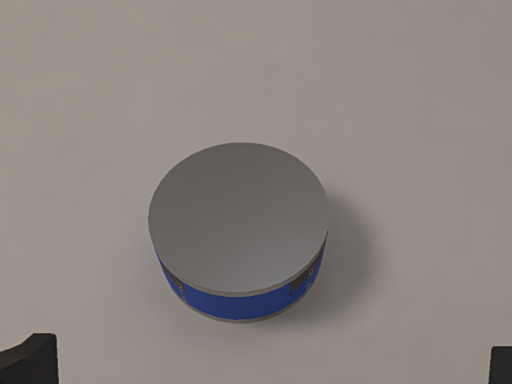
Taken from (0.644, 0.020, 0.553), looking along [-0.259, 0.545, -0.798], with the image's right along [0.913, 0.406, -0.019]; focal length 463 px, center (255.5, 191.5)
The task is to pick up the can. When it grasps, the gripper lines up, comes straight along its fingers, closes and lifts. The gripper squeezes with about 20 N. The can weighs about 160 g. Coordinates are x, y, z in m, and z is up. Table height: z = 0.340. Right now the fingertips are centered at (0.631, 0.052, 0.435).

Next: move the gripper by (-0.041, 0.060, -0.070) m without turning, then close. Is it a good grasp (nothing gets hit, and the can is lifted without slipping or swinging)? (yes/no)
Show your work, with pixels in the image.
Open fingertips: (124, 252) and (354, 257)
Their height above the table: 0.024 m
Way in: clear.
The fingers overlap it by 0.021 m from their tips.
Width at the pads: 0.079 m
Once gripped, the pads press on it about 20° from head-on.
Weight: about 160 g
Center of mass: (240, 228)
The pads can hold that.
Answer: yes
